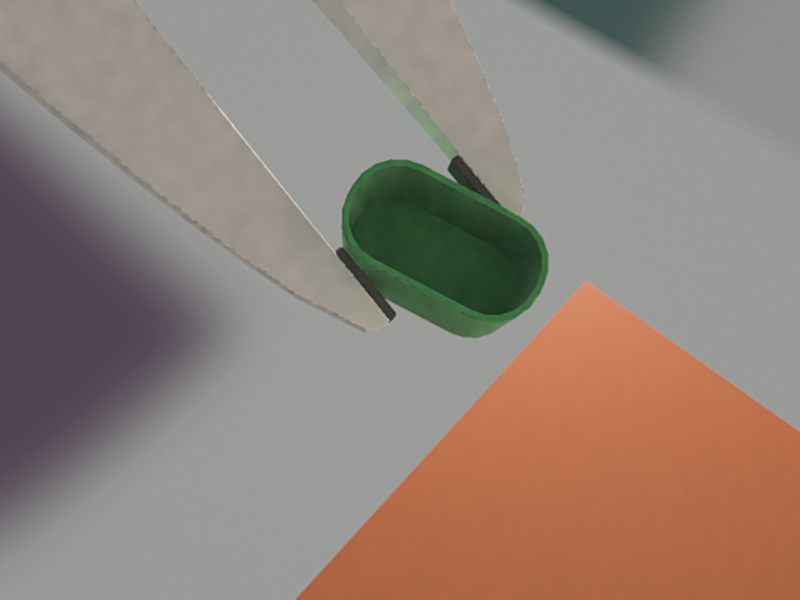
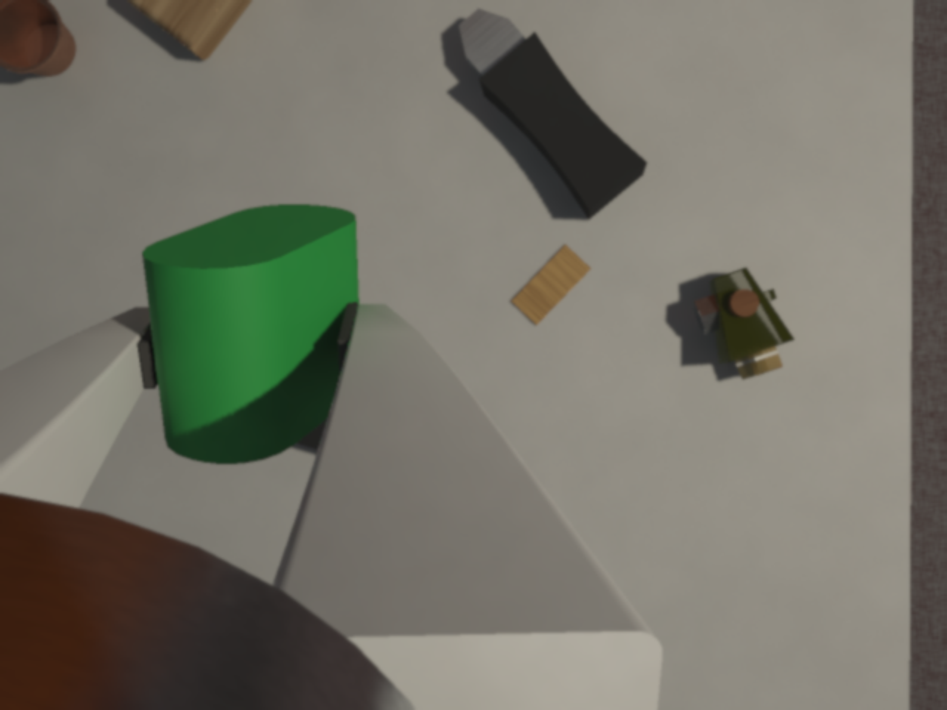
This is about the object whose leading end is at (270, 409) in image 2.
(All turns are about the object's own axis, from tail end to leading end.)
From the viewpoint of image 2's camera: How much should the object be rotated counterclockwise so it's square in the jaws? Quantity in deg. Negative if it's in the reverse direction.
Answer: 23
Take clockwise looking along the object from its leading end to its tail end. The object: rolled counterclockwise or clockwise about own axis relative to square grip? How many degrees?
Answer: Counterclockwise, 23°
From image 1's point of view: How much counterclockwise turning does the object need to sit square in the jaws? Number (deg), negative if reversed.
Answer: -23
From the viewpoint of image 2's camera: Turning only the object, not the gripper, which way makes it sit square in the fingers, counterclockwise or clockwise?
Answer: Counterclockwise
